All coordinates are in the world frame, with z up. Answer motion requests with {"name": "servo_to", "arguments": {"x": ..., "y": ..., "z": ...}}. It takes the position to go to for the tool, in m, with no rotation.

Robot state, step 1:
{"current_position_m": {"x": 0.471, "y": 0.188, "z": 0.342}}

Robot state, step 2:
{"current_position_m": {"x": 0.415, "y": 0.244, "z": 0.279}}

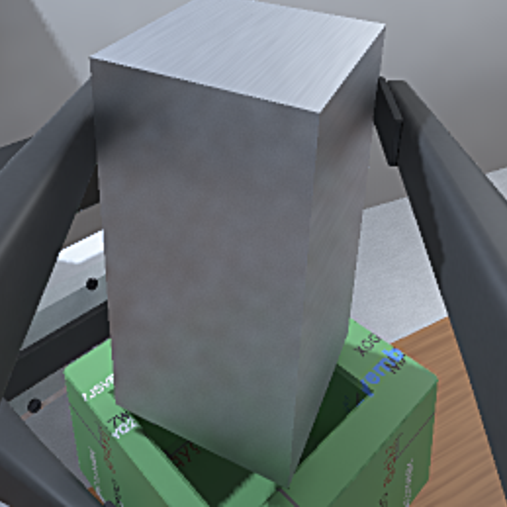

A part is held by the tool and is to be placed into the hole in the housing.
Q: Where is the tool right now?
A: {"x": 0.415, "y": 0.244, "z": 0.279}
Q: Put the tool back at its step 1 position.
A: {"name": "servo_to", "arguments": {"x": 0.471, "y": 0.188, "z": 0.342}}
